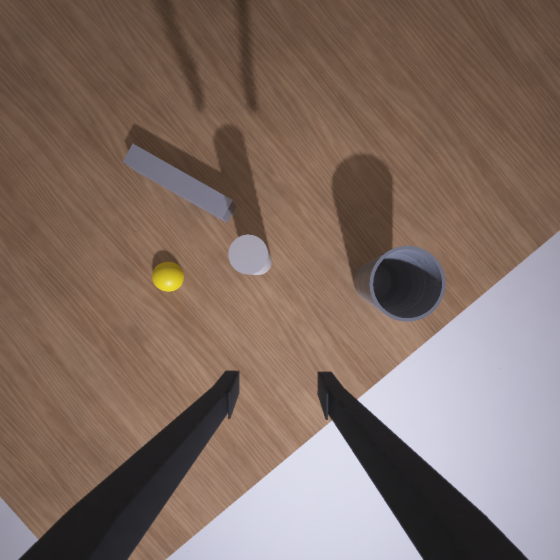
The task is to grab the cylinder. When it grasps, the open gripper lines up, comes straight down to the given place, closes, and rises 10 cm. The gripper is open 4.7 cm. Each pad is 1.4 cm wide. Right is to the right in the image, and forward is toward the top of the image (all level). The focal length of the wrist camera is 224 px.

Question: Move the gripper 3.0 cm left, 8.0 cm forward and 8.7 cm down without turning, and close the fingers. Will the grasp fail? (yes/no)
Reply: no
